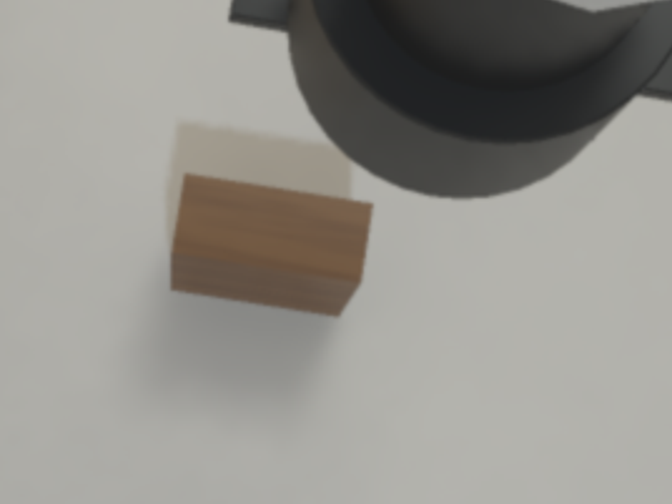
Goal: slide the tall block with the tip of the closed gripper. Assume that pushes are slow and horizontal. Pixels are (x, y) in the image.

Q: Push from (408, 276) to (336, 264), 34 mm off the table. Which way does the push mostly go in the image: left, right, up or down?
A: left

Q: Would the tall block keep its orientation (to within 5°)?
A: Yes
